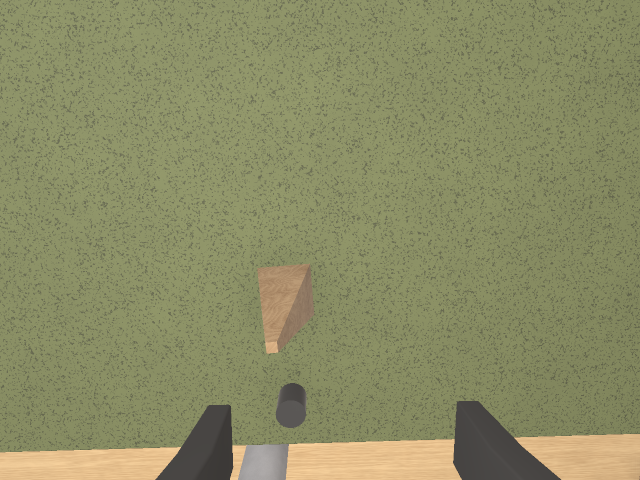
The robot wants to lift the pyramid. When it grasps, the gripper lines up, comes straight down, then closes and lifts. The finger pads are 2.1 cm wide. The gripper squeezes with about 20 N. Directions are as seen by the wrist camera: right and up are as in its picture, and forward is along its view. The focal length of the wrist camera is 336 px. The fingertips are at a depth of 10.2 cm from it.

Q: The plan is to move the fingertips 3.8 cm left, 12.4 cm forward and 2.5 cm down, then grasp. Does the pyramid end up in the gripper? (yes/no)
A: no
